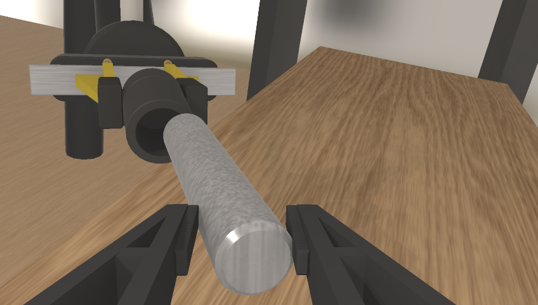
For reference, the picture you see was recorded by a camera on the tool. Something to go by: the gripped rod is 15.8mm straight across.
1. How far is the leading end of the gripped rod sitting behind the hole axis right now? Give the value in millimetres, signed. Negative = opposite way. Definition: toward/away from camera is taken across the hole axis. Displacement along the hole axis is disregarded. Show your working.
Tip at (185, 134), hole at (162, 132)
Gap along the axis ≈ 2.8 mm
Pushed straight in, it lands at (184, 131)
Its miss has a component of 5.3 px away from the viewer
Scale that way ≈ 2.59 px/mm
Offset = 5.3 / 2.59 = 2.0 mm
Answer: +2.0
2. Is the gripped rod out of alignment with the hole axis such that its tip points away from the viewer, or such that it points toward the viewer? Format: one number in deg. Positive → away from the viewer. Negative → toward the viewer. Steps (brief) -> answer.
If it were straight, the gripped rod would be seen about 25° from end-on
It's seen about 18° from end-on
Its back end leans 25 - 18 = 7° toward the viewer, so its tip points away from the viewer
Answer: +7
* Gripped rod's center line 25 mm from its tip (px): (197, 156)
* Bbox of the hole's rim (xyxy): [135, 108, 188, 156]
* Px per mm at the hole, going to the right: 2.9
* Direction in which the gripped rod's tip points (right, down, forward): [-0.30, -0.31, 0.90]
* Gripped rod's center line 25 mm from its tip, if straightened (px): (197, 166)
